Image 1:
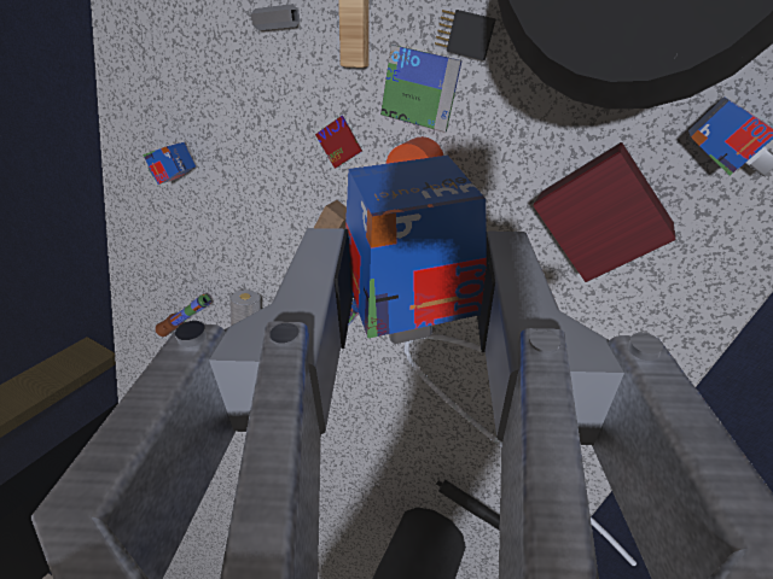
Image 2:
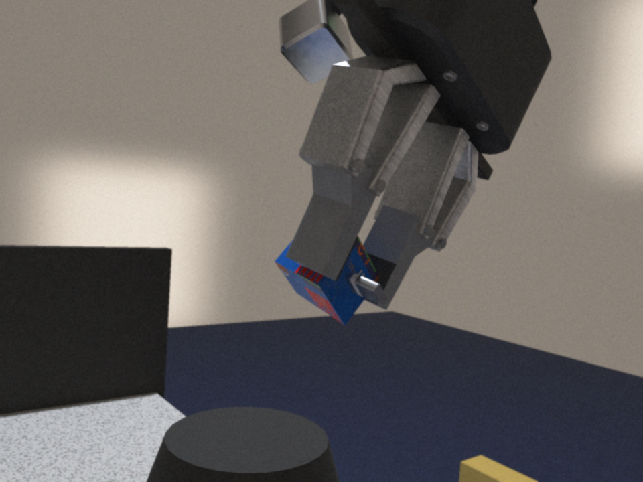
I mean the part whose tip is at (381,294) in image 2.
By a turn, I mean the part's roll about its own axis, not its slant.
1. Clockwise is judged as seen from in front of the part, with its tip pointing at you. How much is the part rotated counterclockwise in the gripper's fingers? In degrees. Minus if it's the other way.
-19
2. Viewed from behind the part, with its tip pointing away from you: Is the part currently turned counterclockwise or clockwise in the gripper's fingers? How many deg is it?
Counterclockwise, 19°
